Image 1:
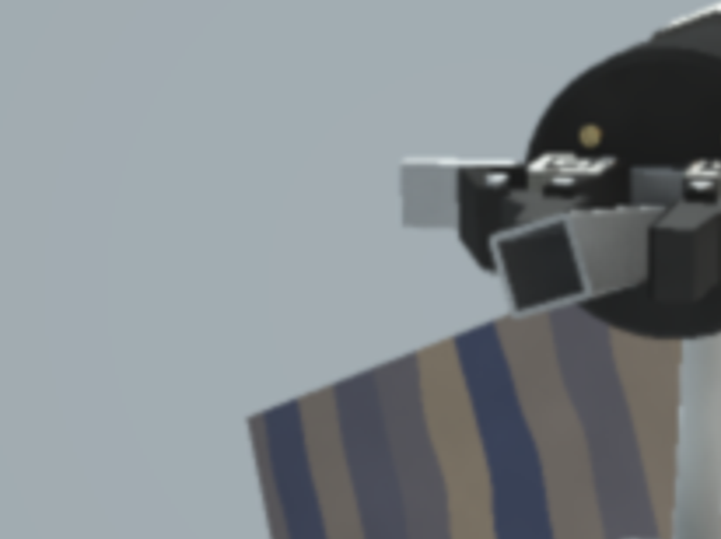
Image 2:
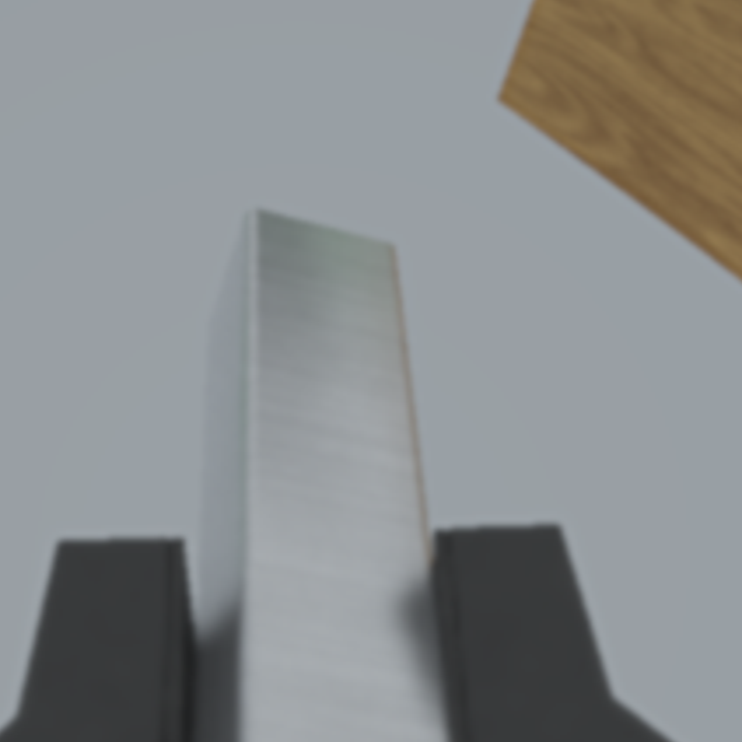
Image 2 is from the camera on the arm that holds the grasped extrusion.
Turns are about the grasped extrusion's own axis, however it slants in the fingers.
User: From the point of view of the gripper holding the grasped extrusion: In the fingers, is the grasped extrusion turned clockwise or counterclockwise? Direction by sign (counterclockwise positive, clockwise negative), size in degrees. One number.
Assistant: -19

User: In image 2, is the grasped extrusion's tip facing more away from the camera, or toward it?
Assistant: Away

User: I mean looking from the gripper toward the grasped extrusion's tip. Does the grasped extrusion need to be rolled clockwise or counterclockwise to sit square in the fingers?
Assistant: Counterclockwise

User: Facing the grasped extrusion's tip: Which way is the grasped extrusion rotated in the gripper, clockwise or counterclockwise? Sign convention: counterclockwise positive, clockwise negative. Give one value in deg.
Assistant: 19
